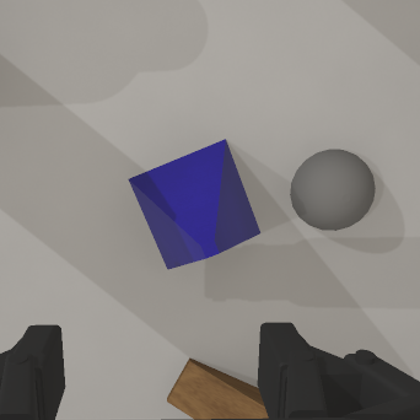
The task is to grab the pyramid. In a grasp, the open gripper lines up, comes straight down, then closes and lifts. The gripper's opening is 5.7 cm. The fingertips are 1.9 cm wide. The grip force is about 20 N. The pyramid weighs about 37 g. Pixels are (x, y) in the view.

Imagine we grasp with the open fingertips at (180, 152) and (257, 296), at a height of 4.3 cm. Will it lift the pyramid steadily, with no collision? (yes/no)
yes
